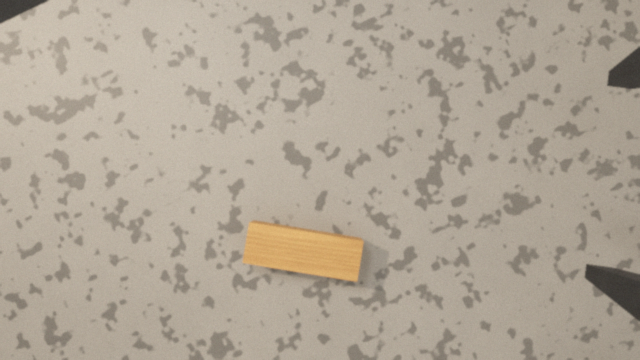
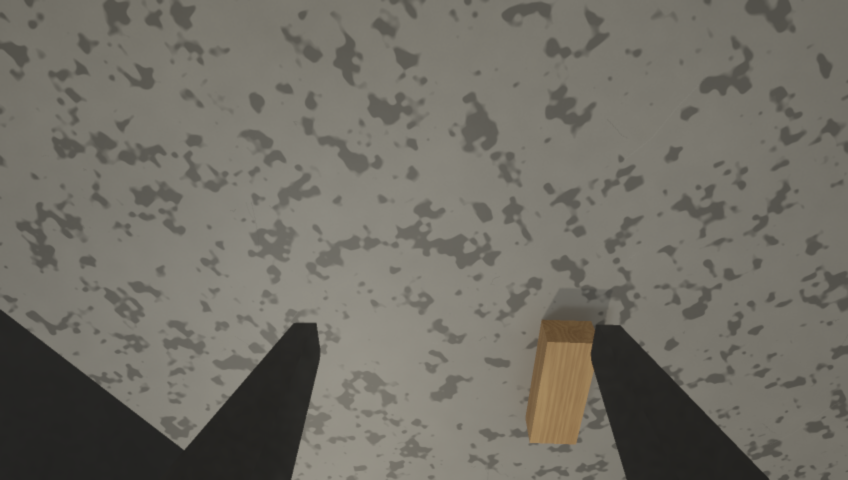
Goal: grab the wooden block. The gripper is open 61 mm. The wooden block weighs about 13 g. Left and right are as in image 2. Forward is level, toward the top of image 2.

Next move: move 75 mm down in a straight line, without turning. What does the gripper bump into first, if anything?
Nothing
